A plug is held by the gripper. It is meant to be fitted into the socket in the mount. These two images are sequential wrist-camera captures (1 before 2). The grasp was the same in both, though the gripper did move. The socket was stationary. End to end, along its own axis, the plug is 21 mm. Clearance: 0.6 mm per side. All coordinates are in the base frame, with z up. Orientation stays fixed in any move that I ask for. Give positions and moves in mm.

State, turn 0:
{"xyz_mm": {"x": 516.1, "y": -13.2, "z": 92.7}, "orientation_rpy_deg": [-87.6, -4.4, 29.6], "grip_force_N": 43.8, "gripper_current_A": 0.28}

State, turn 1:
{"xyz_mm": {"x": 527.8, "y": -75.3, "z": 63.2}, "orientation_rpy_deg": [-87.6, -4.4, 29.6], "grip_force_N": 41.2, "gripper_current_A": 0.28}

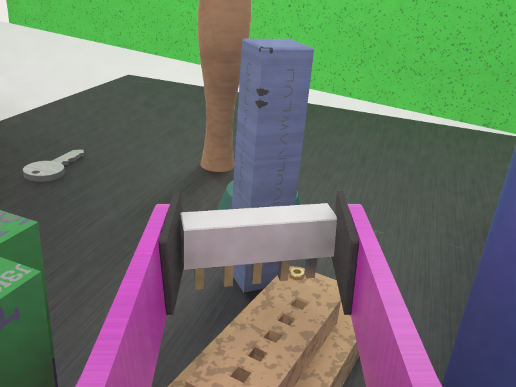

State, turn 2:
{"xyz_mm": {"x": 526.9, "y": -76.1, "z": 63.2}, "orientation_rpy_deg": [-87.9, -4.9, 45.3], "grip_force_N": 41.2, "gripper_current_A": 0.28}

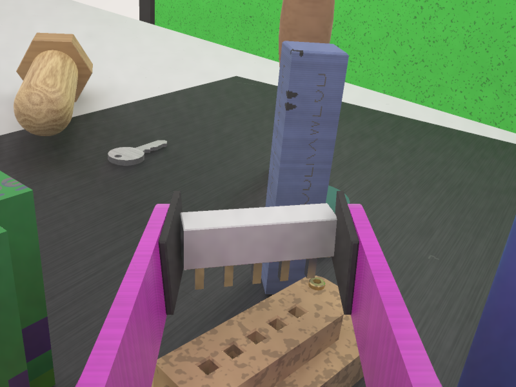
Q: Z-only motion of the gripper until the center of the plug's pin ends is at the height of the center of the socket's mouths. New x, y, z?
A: {"x": 526.9, "y": -76.1, "z": 57.5}
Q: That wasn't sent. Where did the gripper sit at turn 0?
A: {"x": 516.1, "y": -13.2, "z": 92.7}
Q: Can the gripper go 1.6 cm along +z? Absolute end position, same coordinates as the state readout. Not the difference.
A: {"x": 526.9, "y": -76.1, "z": 79.2}
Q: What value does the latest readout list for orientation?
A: [-87.9, -4.9, 45.3]
